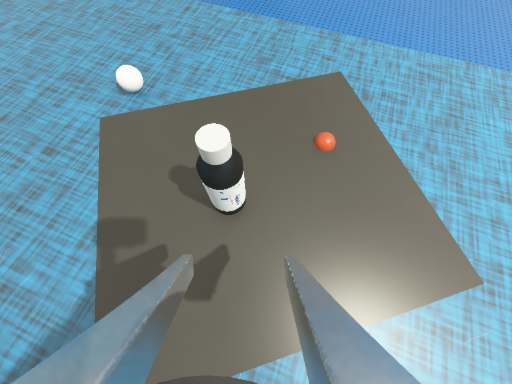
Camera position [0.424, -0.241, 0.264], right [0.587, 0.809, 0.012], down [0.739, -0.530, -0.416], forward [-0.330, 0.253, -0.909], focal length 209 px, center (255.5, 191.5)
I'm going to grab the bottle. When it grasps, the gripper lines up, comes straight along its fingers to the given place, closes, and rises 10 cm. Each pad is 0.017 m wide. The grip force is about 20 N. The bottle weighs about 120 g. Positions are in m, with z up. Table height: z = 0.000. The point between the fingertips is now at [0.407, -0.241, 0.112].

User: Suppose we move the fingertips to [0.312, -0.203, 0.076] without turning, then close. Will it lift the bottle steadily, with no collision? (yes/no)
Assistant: yes
